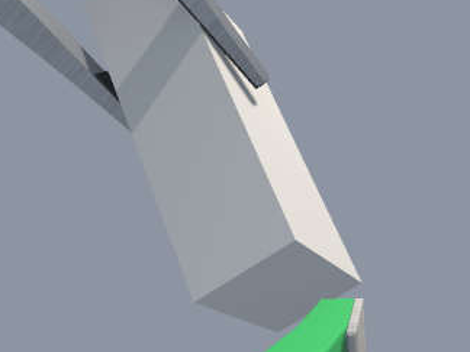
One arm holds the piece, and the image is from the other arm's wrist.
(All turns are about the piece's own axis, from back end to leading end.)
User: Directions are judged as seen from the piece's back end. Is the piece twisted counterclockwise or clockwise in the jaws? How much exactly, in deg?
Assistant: counterclockwise, 13 deg

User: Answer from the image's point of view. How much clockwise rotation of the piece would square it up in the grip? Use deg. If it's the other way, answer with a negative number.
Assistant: -13

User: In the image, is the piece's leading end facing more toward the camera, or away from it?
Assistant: toward

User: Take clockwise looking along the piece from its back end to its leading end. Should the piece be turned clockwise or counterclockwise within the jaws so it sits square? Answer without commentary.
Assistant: clockwise
